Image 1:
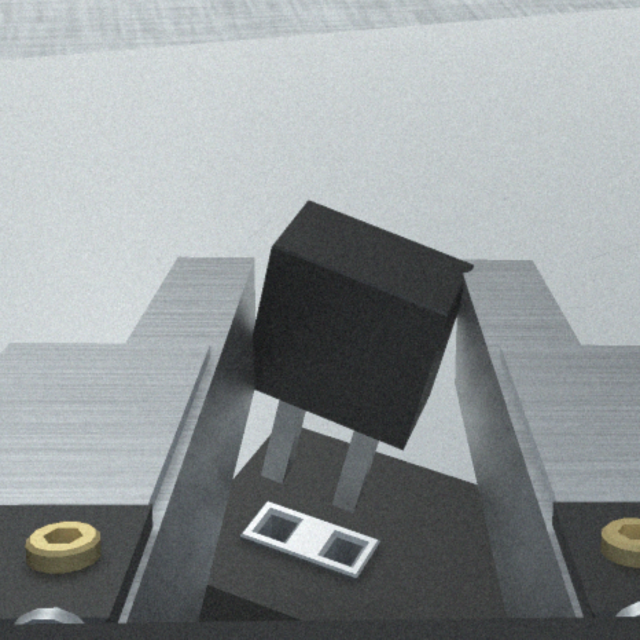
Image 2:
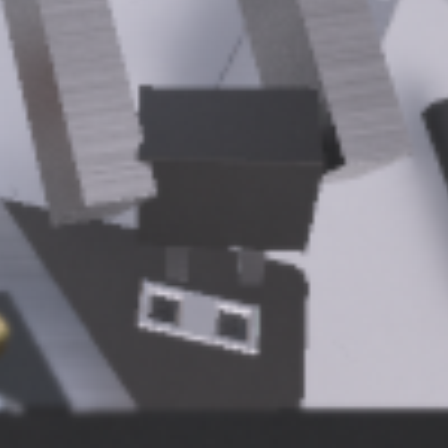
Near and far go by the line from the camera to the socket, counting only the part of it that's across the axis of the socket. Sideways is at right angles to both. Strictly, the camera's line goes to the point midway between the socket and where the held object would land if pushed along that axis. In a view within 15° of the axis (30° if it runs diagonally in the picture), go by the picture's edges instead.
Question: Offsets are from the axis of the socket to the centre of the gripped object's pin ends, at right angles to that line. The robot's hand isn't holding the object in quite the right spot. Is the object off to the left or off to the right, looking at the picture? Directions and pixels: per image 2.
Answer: It's off to the left.
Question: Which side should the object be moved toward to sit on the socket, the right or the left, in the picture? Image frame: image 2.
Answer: right
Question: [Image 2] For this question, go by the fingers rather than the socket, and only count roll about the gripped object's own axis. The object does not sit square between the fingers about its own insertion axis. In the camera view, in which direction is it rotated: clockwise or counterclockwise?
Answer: Clockwise
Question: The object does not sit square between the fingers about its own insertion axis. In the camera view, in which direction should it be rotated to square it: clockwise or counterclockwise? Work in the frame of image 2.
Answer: Counterclockwise
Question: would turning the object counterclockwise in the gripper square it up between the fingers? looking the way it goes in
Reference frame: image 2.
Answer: yes
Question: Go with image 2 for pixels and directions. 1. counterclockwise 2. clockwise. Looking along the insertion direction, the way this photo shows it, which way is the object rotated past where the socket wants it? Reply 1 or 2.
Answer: 1
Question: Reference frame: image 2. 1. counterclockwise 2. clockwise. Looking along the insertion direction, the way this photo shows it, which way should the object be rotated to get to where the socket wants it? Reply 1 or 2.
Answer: 2
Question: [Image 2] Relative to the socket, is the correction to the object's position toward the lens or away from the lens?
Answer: Toward the lens
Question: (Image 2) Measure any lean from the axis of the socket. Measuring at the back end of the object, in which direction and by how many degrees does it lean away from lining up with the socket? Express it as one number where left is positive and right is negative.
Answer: +11°
